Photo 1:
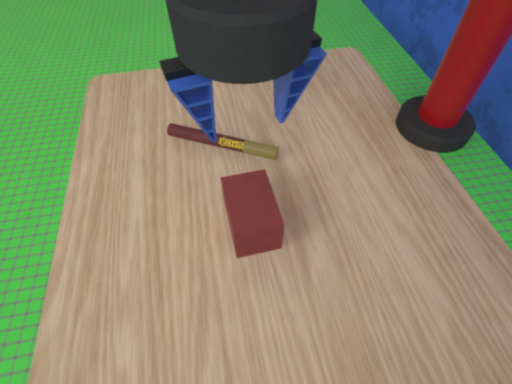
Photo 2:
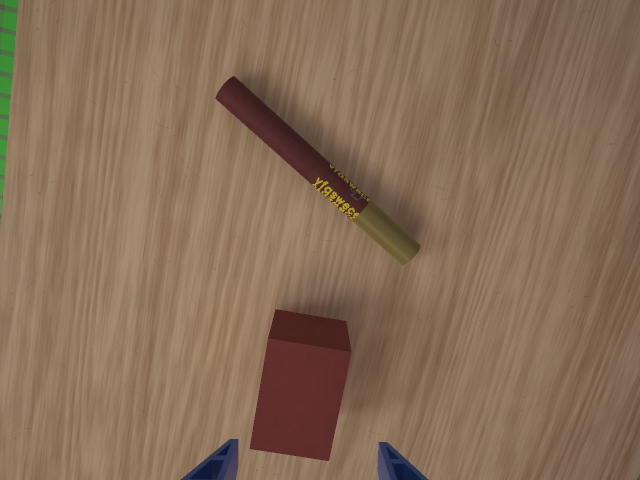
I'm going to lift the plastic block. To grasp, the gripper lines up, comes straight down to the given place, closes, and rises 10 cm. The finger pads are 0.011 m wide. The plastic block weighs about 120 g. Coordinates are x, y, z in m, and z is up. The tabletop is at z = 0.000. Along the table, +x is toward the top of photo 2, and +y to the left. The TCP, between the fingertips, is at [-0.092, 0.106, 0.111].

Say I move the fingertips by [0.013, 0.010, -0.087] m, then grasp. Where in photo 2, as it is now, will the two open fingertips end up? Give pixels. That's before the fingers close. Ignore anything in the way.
[246, 329] and [339, 331]

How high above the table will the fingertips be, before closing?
0.024 m

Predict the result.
A finger hits the plastic block on the way in.
